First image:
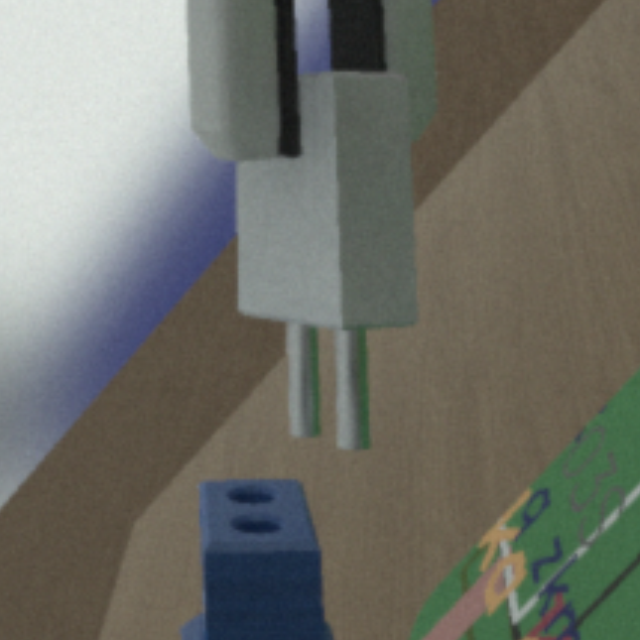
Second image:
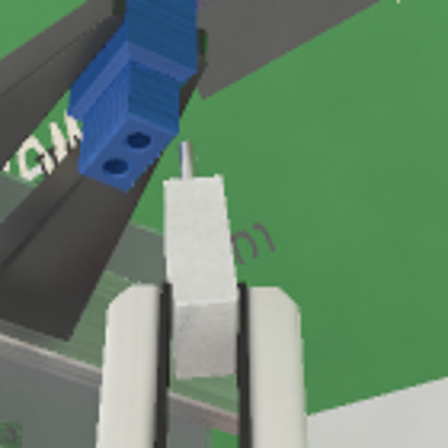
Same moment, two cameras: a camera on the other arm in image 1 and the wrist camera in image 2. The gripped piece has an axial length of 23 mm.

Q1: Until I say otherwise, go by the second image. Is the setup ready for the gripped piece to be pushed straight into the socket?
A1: Not yet. Tilt the gripped piece's back end 5° left and 5° farther from the camera, pivoting on its leading end. Turn it 32° clockwise, as seen from its back end. Shift the gripped piece 7 mm left and 2 mm farther from the camera. Then guide it straight in.
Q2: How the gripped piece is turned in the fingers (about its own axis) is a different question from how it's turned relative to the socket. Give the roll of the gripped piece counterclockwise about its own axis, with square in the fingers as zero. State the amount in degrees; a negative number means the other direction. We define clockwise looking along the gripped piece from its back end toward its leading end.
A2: 0
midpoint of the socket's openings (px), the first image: [255, 508]
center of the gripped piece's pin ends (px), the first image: [329, 440]
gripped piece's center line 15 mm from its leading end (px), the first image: [321, 198]
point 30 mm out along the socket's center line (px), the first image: [233, 9]
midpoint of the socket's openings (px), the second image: [127, 155]
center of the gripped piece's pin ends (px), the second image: [187, 163]
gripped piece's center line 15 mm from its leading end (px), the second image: [199, 272]
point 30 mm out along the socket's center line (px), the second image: [112, 408]
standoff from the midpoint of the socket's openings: 2 mm
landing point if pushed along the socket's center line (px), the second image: [187, 146]
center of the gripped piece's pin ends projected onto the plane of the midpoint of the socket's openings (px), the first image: [331, 480]
